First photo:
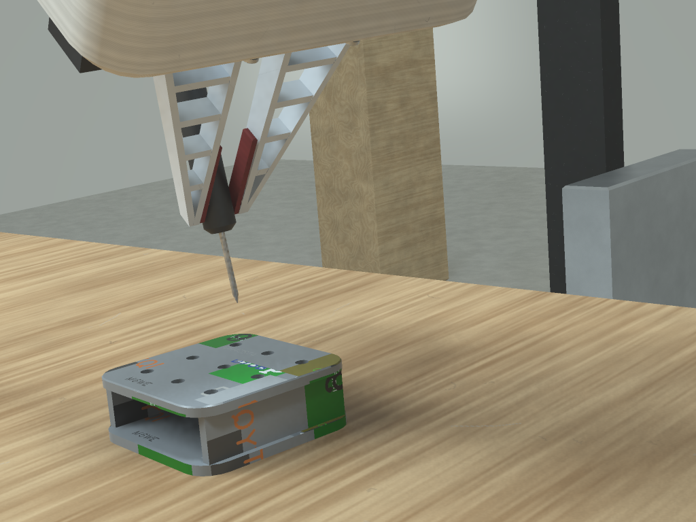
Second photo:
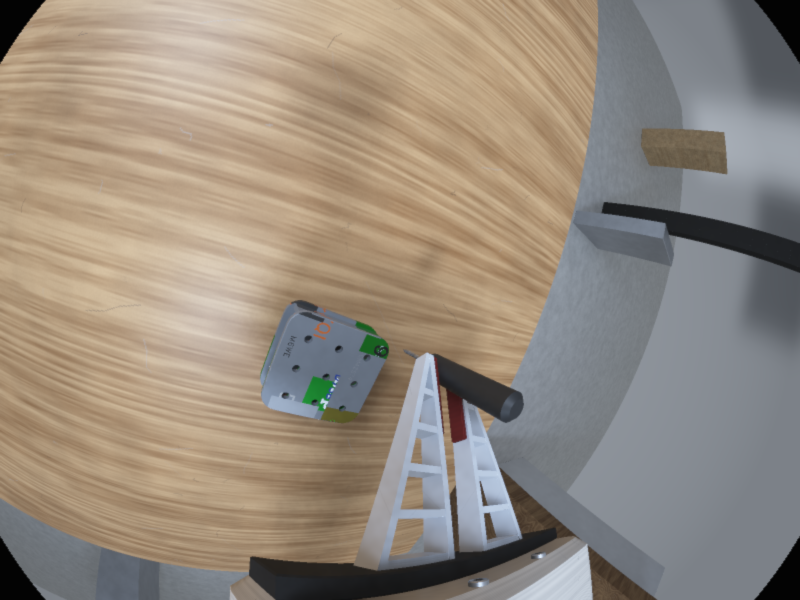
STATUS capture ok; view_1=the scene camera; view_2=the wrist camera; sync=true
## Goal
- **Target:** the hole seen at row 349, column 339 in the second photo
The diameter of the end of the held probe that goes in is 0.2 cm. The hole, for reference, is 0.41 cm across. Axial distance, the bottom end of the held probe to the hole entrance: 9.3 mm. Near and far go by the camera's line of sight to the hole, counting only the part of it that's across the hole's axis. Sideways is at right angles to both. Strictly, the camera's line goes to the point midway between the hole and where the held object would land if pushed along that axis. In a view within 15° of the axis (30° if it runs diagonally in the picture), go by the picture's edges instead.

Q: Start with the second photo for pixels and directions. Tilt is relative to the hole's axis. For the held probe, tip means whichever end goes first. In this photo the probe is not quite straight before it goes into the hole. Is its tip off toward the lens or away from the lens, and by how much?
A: Away from the lens, 6°
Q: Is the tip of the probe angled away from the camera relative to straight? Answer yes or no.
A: yes
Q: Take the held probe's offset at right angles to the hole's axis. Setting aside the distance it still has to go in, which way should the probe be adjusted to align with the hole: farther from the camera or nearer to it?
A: Nearer
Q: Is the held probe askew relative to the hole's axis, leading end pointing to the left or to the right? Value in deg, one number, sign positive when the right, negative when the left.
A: -7
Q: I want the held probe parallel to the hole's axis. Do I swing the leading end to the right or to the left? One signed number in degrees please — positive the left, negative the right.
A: -7
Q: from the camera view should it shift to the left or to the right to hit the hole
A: to the left
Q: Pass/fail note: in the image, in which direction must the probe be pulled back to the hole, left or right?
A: Left
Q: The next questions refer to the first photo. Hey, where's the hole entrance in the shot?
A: (192,357)
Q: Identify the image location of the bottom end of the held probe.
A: (237,303)
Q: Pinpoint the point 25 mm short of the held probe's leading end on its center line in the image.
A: (220,229)
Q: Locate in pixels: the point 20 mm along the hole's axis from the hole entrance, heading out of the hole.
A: (185,295)
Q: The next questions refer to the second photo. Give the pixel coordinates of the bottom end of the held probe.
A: (403,349)
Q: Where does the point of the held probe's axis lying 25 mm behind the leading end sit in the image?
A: (431,364)
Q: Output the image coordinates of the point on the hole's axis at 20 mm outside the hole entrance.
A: (351,368)
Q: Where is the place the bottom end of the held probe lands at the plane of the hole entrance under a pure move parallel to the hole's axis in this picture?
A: (395,342)
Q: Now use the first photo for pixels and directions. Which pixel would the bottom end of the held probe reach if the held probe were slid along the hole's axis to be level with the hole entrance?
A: (240,330)
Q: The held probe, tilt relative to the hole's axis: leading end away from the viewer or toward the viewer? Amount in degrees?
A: 6° toward
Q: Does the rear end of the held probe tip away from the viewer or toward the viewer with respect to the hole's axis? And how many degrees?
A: 6° away
